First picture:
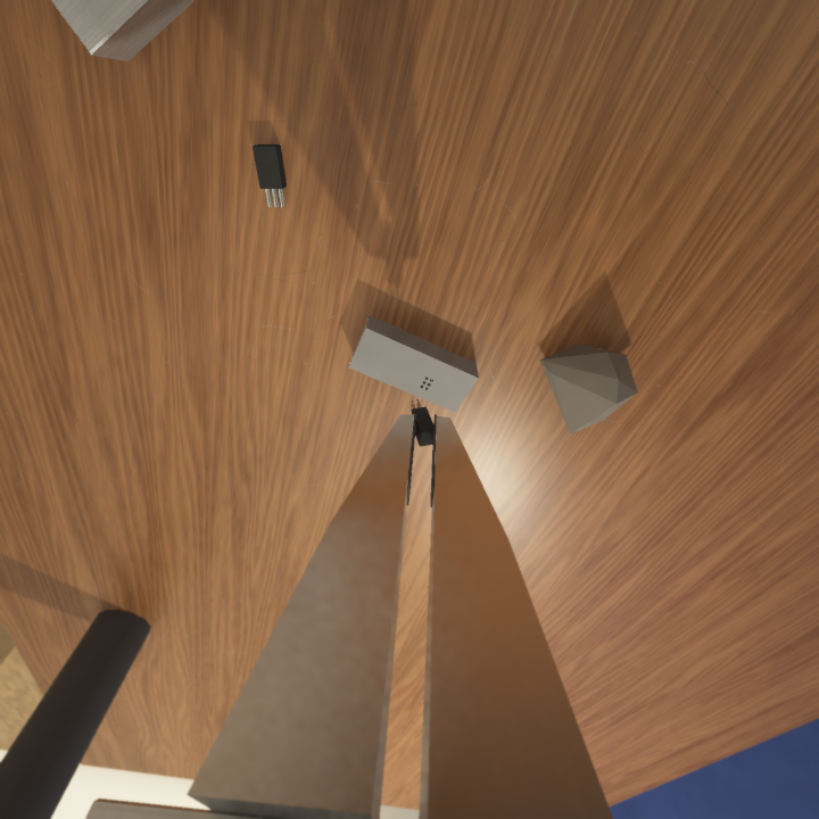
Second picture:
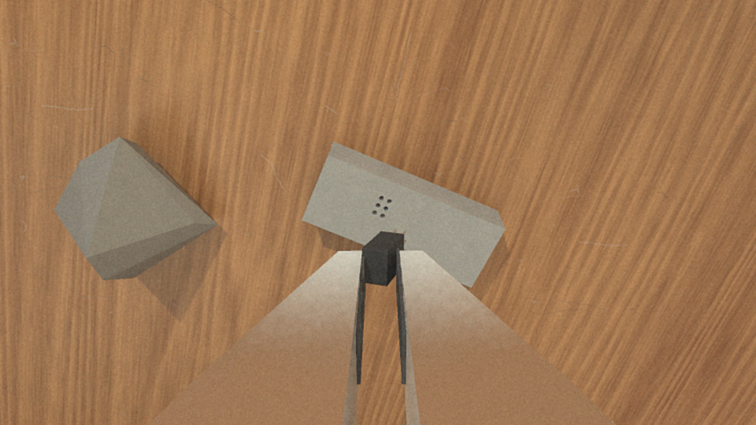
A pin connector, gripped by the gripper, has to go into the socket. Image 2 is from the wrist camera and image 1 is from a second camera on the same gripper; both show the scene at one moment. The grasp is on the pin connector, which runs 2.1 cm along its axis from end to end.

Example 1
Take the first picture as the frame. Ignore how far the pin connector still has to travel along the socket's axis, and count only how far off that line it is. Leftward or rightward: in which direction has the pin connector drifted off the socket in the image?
Leftward
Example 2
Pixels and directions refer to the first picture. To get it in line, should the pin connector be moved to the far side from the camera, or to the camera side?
To the far side from the camera, 1.4 mm.
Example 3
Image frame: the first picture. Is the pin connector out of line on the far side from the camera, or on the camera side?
On the camera side, 1.4 mm.
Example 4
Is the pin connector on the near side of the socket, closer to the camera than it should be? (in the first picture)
Yes
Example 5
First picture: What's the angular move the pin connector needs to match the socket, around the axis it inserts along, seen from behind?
23.6 degrees clockwise
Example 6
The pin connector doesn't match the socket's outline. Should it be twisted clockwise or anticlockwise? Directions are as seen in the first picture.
clockwise
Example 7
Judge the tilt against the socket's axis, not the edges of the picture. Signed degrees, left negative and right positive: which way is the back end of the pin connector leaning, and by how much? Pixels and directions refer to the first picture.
+16.8°
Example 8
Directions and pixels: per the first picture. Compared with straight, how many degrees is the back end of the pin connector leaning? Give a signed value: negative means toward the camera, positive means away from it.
+8.2°
